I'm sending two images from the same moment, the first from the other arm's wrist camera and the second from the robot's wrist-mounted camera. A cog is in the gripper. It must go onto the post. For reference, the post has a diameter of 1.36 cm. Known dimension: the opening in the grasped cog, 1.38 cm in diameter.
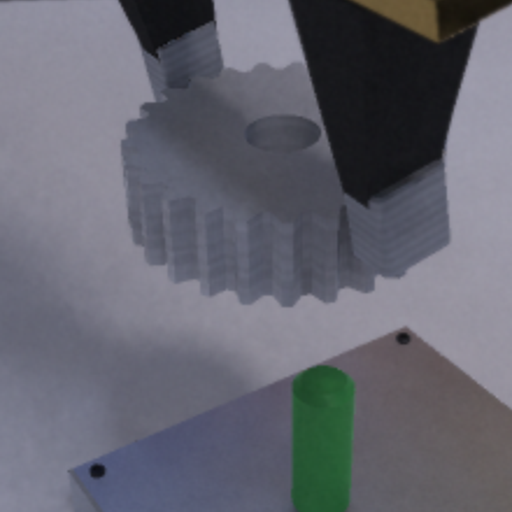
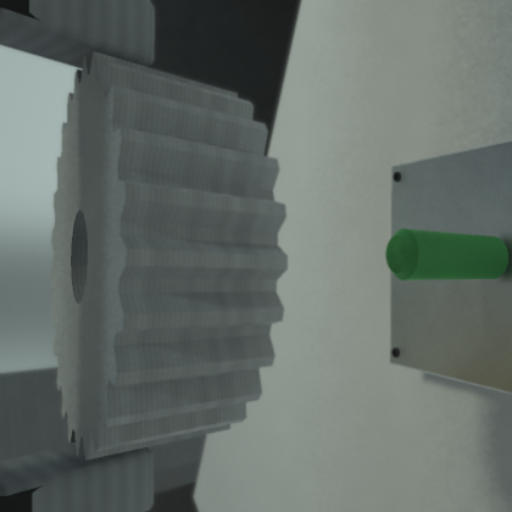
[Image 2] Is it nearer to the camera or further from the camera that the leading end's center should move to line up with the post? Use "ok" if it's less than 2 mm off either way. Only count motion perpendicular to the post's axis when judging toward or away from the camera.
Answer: Further
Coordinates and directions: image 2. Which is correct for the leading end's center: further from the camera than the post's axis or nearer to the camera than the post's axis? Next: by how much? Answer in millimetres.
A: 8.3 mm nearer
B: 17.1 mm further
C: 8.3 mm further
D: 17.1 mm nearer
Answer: A
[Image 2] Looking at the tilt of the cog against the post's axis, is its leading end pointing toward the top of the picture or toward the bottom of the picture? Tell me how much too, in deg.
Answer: 1° down
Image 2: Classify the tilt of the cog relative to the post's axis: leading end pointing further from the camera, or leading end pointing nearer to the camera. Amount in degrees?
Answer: 1° further
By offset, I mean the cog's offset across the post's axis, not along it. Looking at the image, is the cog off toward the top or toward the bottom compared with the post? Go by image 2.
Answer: It's off toward the bottom of the image.
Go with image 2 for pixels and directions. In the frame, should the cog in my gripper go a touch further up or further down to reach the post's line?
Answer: up
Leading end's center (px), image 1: x=283, y=212
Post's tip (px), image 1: x=323, y=379
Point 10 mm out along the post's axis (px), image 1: x=324, y=342
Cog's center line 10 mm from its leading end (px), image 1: x=283, y=166
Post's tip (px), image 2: x=396, y=254
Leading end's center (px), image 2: x=212, y=261
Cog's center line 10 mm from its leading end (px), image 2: x=138, y=259
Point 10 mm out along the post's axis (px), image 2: x=360, y=252
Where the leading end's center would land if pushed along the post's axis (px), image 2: x=416, y=264
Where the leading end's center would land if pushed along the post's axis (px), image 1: x=284, y=386
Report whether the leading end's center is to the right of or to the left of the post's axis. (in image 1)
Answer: Left
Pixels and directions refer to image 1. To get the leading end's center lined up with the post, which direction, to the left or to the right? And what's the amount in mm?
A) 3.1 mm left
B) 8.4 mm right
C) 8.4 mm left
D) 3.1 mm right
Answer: B
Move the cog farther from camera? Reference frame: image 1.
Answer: Yes
